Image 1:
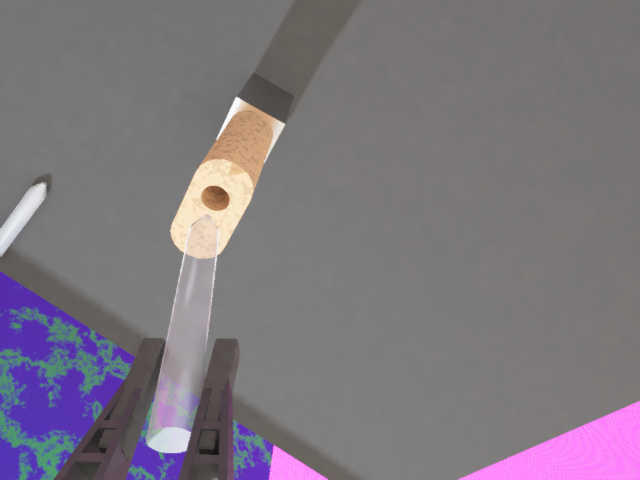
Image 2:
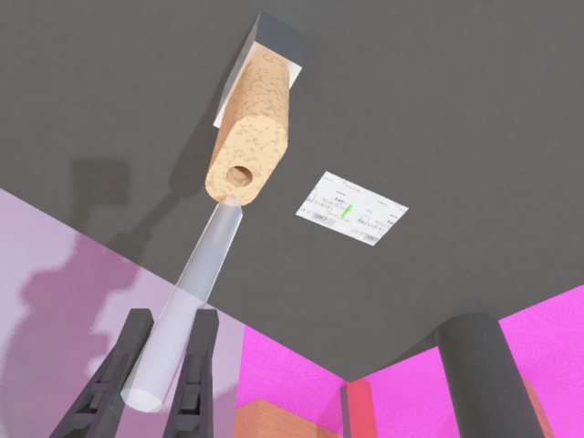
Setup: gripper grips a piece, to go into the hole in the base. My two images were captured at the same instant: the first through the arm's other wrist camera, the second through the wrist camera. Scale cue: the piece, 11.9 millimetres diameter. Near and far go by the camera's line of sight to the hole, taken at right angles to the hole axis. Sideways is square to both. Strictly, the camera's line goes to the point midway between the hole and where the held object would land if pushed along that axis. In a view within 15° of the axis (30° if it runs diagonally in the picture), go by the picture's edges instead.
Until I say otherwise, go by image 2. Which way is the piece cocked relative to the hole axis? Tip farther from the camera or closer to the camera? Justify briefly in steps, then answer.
If it were straight, the piece would be seen about 40° from end-on
It's seen about 38° from end-on
Its back end leans 40 - 38 = 2° closer to the camera, so its tip points farther from the camera
Final answer: farther
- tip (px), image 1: (206,217)
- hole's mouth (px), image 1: (215,198)
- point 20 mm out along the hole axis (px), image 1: (204,221)
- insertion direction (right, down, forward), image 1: [0.04, -0.54, 0.84]
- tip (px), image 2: (235,198)
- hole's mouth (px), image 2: (239,176)
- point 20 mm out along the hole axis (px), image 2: (235,203)
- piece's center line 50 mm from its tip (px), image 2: (199,276)
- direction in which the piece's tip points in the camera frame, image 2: [0.16, -0.60, 0.79]
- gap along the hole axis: 16.6 mm
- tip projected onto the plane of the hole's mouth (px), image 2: (239,176)
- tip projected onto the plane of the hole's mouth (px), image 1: (215,198)
